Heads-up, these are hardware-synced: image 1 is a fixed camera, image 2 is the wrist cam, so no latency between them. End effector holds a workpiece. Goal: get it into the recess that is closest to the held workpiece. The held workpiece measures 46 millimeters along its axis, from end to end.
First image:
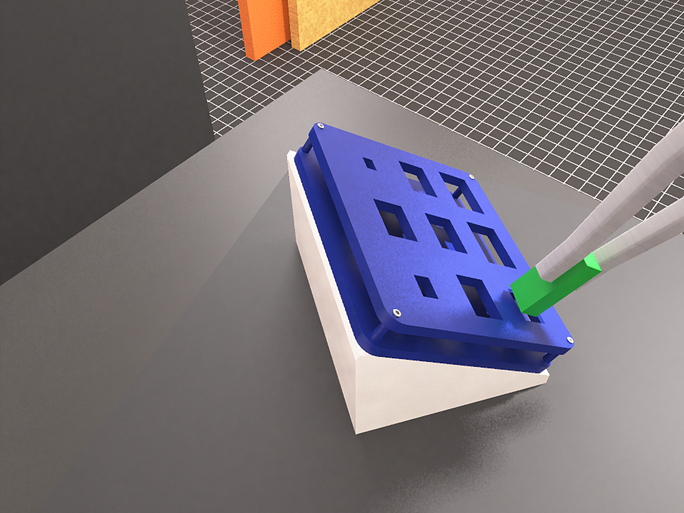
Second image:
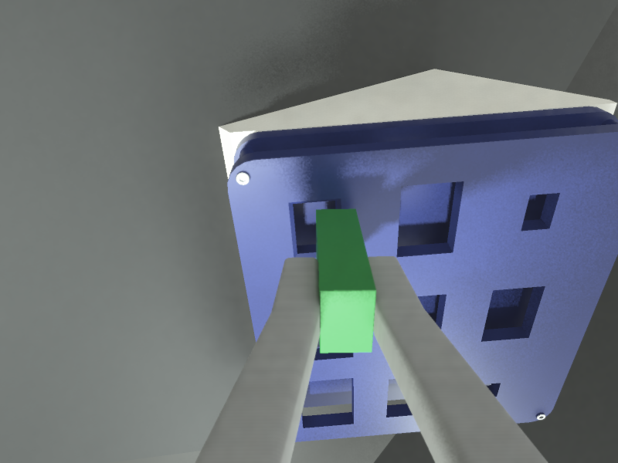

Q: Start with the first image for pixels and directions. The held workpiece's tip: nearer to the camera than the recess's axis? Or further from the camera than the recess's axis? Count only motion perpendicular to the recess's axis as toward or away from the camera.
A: Nearer

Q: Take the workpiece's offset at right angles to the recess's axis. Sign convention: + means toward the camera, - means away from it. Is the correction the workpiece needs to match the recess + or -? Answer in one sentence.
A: The correction is -.

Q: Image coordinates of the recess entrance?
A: (526, 306)

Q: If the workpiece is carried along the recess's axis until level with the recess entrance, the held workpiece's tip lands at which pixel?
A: (519, 304)

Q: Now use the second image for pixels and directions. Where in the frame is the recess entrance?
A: (316, 230)

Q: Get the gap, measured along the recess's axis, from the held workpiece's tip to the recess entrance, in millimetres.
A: 3

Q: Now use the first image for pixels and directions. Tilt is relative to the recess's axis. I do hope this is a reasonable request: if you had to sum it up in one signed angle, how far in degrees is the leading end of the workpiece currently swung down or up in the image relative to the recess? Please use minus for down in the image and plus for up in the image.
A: +6°

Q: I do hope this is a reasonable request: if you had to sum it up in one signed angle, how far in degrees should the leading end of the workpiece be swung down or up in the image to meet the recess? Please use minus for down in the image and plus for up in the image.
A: -6°

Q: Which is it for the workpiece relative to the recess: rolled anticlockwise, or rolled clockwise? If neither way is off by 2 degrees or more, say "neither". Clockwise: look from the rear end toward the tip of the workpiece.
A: Clockwise

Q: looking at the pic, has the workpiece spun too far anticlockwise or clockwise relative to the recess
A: clockwise

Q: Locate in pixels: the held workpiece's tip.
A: (522, 301)

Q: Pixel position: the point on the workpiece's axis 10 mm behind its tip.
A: (535, 291)

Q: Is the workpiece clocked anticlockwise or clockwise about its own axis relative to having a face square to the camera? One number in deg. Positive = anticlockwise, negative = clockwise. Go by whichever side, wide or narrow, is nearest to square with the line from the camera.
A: -32

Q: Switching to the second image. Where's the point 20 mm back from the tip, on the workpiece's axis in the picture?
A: (339, 265)

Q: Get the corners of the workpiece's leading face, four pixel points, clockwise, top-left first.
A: (316, 209), (355, 208), (353, 258), (316, 258)

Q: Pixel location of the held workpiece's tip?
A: (335, 234)

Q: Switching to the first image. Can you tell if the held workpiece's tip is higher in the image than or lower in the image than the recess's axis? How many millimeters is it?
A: 3 mm higher

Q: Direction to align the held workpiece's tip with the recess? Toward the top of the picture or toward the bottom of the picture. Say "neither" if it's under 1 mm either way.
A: Down

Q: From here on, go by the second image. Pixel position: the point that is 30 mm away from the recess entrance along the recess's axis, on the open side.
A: (323, 287)

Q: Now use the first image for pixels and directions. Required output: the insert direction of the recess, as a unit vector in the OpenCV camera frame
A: [-0.51, 0.66, 0.56]

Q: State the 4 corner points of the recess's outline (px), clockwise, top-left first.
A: (510, 290), (526, 294), (542, 321), (526, 318)

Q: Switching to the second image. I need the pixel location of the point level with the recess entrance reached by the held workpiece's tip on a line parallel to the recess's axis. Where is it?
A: (334, 229)

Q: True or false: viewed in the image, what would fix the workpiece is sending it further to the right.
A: False

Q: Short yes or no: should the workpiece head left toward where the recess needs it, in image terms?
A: Yes

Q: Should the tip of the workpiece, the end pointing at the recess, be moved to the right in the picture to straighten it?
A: No

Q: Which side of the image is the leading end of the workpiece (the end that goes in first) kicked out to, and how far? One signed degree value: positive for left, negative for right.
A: -2°
